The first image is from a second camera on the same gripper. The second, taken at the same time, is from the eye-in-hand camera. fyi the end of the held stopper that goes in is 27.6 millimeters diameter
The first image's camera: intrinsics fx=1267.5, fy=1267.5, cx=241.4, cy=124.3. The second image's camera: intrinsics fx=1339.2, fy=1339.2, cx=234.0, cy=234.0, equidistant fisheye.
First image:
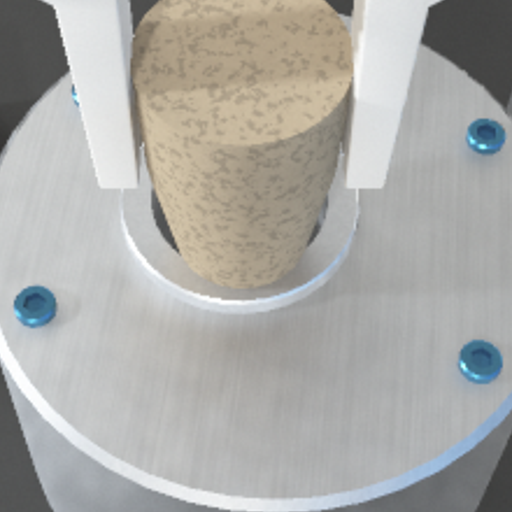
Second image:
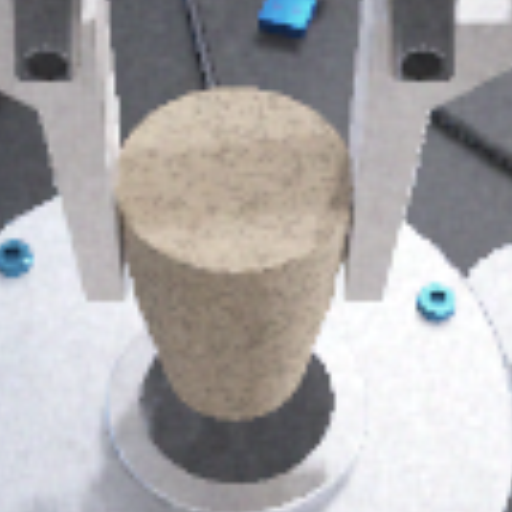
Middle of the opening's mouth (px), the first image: [239, 196]
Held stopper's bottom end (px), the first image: [241, 230]
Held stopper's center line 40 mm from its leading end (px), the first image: [241, 66]
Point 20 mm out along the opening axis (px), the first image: [240, 122]
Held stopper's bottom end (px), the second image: [234, 358]
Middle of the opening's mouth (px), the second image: [237, 397]
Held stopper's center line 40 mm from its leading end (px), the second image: [234, 186]
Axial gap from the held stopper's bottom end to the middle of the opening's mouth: 0.4 mm
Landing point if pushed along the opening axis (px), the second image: [234, 360]
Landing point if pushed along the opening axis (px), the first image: [241, 231]
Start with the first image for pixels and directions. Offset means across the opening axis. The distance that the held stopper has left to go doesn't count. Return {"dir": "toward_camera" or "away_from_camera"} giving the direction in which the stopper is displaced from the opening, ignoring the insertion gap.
{"dir": "toward_camera"}
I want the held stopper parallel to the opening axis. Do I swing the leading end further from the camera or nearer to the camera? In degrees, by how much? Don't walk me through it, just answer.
Further, 1.0 deg
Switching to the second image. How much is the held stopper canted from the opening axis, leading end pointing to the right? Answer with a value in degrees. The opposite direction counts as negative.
-0.4
